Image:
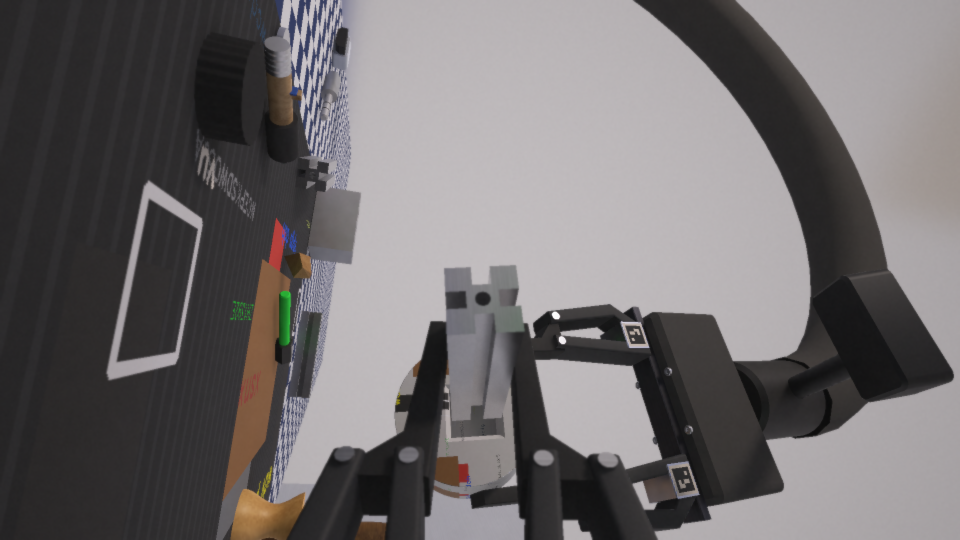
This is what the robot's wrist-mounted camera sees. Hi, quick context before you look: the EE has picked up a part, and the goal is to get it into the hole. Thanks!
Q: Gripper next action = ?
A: It's lined up and straight, so guide it straight in.

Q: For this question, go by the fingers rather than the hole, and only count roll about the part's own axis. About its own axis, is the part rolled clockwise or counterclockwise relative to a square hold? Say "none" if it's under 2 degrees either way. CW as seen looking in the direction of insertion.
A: counterclockwise

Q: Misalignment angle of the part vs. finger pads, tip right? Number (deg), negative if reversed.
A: -1
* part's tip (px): (475,394)
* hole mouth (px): (474,410)
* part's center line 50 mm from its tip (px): (478,349)
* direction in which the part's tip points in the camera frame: [-0.03, 0.51, 0.86]
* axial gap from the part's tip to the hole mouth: 23.4 mm
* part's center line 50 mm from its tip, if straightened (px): (478,349)
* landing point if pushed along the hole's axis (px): (473,410)
